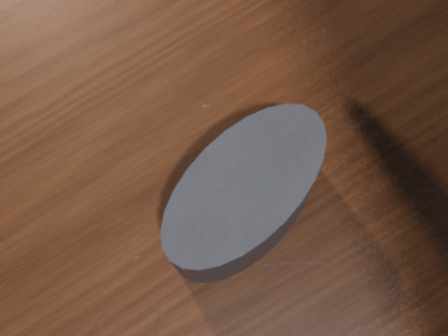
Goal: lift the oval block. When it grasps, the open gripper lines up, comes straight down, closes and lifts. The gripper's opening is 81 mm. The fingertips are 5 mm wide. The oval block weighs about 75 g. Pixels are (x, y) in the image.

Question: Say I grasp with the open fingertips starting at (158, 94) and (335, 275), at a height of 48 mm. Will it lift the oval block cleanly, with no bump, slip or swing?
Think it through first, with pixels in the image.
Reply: Way in: clear.
Between the pads: nothing. They close 3 mm short of it.
Answer: No
